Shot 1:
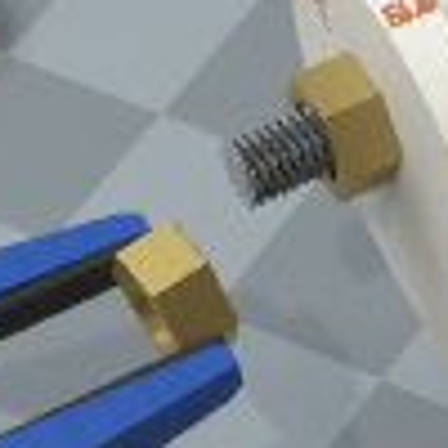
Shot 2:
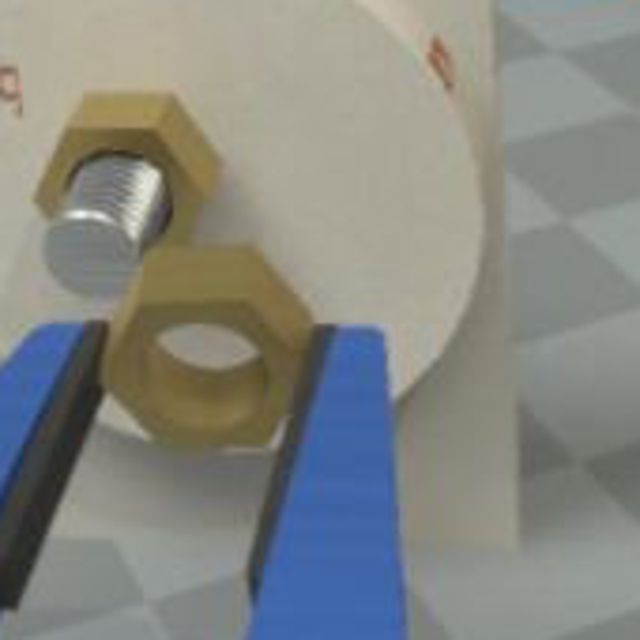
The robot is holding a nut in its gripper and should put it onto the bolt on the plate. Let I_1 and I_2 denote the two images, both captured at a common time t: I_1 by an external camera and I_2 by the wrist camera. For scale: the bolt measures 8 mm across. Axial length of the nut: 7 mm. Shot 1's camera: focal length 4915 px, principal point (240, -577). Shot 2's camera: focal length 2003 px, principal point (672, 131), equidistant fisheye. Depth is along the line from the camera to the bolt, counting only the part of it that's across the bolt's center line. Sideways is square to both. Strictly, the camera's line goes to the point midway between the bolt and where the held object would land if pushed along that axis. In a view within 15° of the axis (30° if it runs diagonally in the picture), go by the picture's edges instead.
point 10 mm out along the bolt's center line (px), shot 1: (149, 215)
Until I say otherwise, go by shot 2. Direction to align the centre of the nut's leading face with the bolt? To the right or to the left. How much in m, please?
left, 0.010 m
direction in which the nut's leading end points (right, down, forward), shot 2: [-0.11, -0.52, 0.85]
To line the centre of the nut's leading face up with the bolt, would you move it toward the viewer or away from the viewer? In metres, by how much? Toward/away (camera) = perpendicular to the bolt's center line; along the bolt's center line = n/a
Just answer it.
away, 0.006 m
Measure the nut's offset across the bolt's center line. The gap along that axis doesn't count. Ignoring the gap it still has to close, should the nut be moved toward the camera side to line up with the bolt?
No
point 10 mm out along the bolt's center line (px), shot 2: (54, 326)
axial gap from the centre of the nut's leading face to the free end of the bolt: 0.009 m
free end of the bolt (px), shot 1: (236, 176)
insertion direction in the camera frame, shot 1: [0.89, -0.36, 0.26]
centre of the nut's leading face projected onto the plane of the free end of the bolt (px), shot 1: (283, 243)
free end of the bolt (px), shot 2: (89, 257)
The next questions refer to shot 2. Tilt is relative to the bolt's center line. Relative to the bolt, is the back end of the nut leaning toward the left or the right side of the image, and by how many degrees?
Toward the right side, 8 degrees
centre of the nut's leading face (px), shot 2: (211, 318)
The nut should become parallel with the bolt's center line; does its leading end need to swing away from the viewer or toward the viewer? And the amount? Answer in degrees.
away, 2°
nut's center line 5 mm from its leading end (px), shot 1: (163, 306)
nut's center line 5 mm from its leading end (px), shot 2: (205, 361)
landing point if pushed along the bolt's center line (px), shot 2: (235, 255)
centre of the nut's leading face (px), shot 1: (204, 279)
